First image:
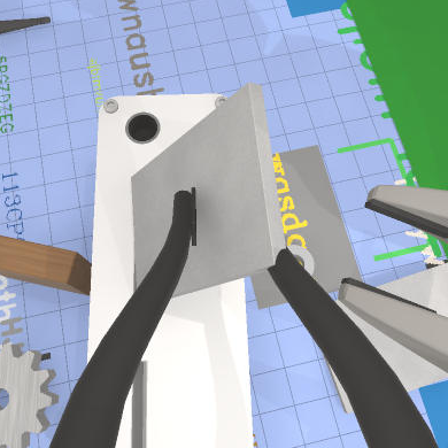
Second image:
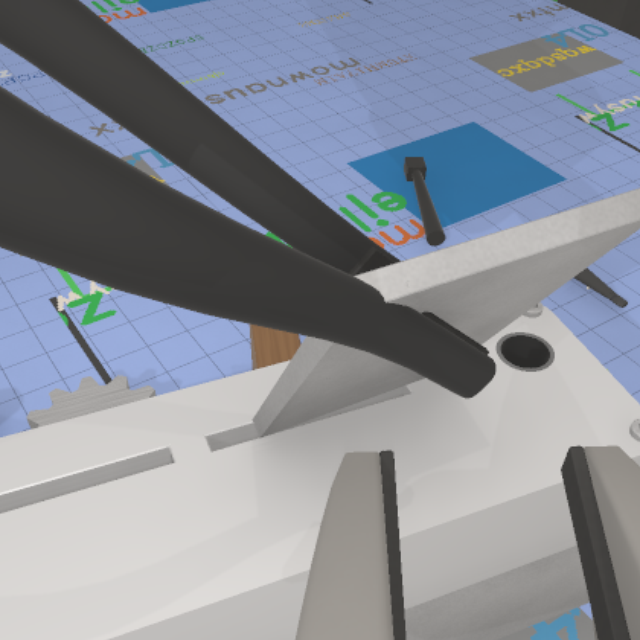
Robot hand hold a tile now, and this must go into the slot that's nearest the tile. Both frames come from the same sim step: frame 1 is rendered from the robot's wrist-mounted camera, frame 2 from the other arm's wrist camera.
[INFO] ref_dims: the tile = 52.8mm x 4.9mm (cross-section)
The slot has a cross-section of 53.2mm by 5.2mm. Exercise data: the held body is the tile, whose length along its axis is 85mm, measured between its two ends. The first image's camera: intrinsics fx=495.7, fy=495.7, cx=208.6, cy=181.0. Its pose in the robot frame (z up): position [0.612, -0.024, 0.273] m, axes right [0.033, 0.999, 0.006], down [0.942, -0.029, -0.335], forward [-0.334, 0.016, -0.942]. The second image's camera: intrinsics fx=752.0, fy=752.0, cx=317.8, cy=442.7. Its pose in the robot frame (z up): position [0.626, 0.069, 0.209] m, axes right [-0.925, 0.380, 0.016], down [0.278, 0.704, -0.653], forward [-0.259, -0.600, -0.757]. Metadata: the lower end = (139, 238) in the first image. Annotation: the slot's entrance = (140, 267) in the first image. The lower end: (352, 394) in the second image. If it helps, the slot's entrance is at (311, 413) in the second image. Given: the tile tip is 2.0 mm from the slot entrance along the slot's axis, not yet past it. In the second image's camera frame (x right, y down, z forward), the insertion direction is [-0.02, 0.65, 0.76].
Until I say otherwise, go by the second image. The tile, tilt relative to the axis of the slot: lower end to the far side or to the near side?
far side
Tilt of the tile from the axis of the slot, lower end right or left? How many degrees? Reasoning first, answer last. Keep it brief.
Lower end at (352, 394)
50 mm back along its center line: (425, 326)
If it were straight, that would be at (365, 219)
The difference has a component of 60.9 px right
At about 5.16 px/mm, that's 60.9 / 5.16 = 11.8 mm
Its rear end leans asin(11.8 / 50) = 14° that way, so its lower end points left
Answer: 14 deg left
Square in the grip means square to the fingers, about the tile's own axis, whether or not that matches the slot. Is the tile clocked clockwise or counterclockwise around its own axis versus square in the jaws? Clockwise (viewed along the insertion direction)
counterclockwise
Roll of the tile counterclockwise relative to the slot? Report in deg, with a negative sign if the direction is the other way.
+4
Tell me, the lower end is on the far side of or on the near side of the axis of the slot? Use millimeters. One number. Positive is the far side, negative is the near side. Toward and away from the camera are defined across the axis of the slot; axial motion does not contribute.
+5.2
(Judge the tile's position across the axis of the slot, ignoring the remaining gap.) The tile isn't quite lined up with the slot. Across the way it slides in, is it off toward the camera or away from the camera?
away
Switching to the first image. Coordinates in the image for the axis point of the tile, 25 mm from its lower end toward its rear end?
(167, 223)
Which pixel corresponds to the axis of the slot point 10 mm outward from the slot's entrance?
(137, 263)
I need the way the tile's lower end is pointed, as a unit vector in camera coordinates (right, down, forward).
[-0.53, 0.32, 0.79]
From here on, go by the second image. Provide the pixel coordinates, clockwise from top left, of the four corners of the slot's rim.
(205, 435), (402, 379), (411, 392), (211, 450)
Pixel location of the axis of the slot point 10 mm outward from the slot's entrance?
(311, 384)
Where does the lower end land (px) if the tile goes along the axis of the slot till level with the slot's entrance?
(352, 399)
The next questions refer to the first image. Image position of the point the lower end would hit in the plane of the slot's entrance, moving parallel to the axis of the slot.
(140, 239)
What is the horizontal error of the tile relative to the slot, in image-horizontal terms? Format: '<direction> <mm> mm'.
left 0.9 mm
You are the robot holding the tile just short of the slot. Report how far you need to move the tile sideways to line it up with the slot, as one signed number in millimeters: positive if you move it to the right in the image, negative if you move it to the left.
+0.9 mm
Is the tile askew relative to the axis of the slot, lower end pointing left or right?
left
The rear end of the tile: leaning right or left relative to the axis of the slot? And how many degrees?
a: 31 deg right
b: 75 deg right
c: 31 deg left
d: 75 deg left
a
